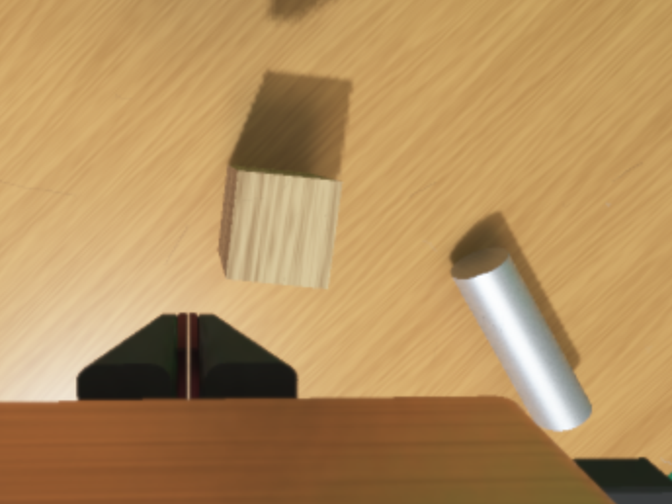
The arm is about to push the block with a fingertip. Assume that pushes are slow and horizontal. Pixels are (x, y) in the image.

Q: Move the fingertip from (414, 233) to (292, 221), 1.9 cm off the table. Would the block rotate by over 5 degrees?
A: No
